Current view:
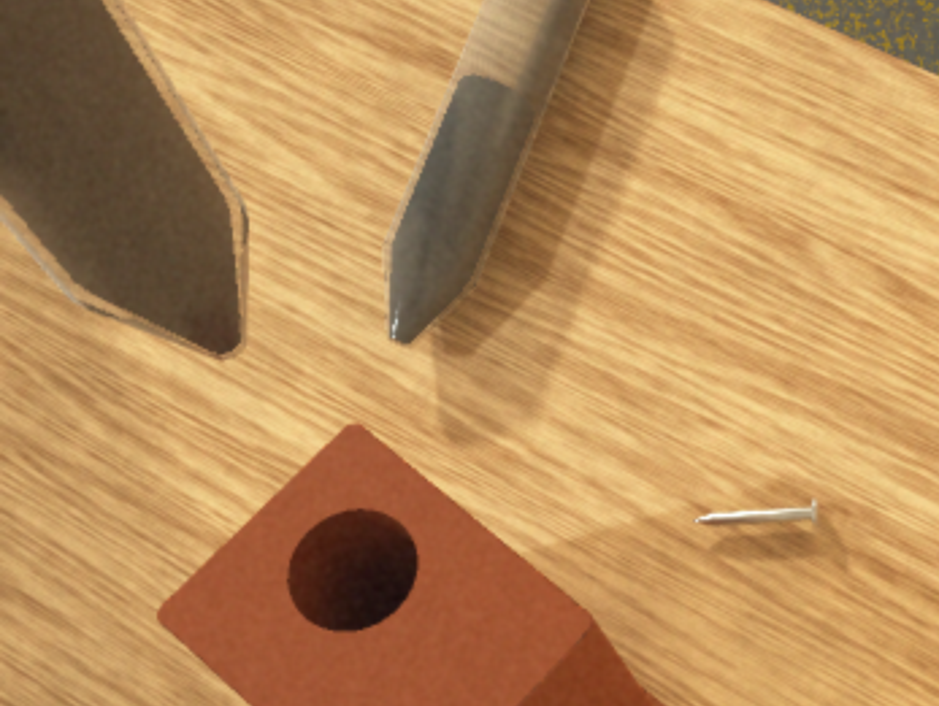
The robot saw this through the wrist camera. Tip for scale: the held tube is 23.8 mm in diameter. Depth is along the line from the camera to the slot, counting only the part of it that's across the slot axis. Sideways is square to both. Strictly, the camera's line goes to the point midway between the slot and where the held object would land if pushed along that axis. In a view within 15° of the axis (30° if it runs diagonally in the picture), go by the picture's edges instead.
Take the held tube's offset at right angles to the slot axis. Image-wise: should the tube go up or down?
Down
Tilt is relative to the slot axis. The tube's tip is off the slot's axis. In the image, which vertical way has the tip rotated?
Down
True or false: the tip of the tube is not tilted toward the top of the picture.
True
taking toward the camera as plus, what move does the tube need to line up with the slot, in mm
-3.4 mm
